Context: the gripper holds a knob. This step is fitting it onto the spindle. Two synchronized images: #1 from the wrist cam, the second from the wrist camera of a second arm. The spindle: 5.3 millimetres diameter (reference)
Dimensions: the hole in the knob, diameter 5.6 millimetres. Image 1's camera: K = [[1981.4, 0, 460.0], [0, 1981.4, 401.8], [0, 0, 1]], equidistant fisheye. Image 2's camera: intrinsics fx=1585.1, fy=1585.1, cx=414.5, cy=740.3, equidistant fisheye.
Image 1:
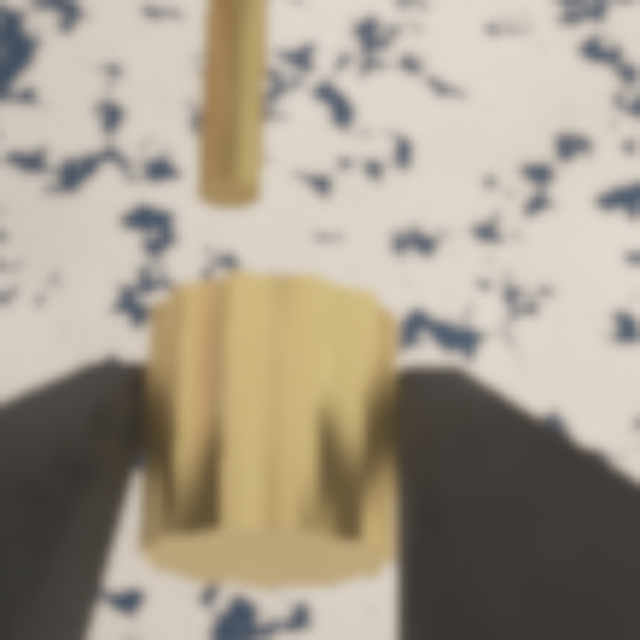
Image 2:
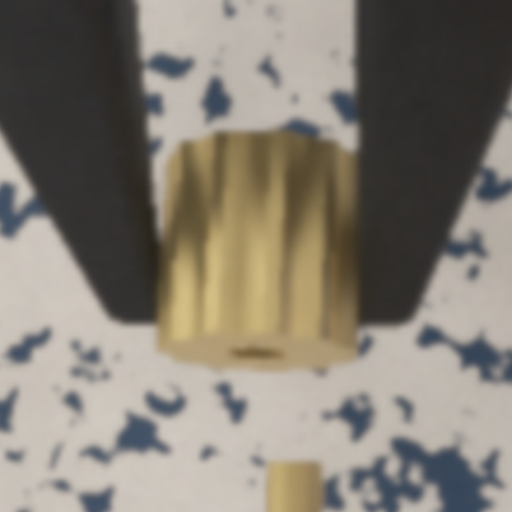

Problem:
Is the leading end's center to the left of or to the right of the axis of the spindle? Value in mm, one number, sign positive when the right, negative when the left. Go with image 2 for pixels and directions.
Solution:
-4

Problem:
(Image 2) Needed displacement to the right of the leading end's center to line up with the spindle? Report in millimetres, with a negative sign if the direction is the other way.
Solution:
4
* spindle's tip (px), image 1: (229, 195)
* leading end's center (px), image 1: (273, 317)
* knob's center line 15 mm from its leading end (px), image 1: (267, 502)
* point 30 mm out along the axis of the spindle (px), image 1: (217, 556)
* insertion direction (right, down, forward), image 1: [-0.01, -0.94, 0.35]
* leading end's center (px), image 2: (257, 353)
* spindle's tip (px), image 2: (294, 462)
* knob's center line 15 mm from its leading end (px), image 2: (264, 204)
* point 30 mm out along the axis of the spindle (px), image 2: (301, 158)
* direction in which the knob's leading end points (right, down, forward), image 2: [-0.03, 1.00, 0.04]
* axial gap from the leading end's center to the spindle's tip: 11 mm
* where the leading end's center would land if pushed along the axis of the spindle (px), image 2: (254, 463)
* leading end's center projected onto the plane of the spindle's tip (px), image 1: (276, 196)

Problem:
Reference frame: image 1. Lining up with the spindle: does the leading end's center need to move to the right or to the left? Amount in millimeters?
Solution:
left, 4 mm

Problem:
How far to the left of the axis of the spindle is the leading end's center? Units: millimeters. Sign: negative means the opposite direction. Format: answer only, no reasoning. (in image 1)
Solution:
-4
